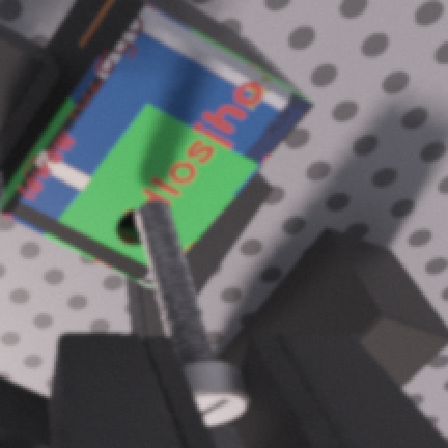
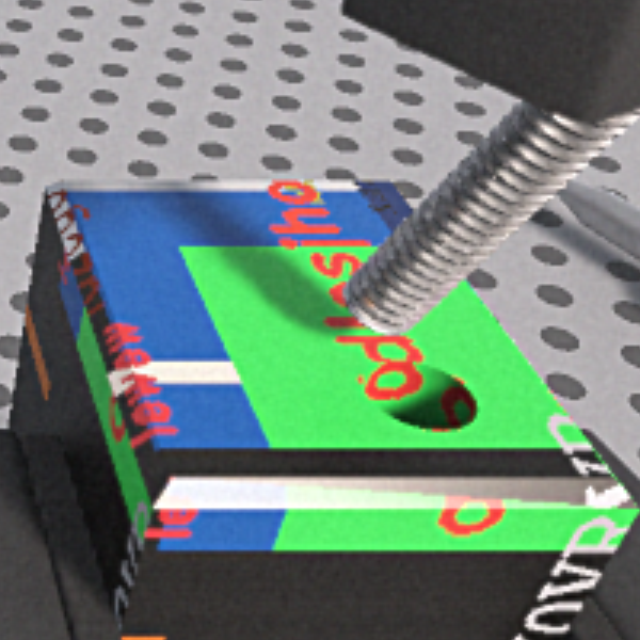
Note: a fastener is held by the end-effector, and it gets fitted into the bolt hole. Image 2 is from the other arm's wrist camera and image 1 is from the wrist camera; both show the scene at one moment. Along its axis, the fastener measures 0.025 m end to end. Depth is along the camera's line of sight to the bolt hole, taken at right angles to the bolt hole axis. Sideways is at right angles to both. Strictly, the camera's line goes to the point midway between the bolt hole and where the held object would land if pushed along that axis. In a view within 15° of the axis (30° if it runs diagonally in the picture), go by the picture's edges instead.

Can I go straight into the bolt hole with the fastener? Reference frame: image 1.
No. Tilt the fastener's back end 7° right and 19° towards the camera, pivoting on its tip. Shift the fastener 2.3 mm left and 3.4 mm away from the camera. Then guide it straight in.
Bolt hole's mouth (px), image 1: (138, 227)
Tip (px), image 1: (152, 209)
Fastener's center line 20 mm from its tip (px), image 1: (195, 365)
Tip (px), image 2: (376, 306)
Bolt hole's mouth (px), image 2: (419, 394)
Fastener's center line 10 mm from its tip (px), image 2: (504, 180)
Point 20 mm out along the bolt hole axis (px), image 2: (571, 29)
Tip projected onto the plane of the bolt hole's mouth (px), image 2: (361, 347)
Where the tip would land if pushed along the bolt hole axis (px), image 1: (147, 197)

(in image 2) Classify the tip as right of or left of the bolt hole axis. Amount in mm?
Left, 3.3 mm

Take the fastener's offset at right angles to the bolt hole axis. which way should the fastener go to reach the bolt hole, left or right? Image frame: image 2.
right

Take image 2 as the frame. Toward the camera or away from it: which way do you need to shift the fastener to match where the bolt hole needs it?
Toward

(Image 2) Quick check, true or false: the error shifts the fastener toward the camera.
False
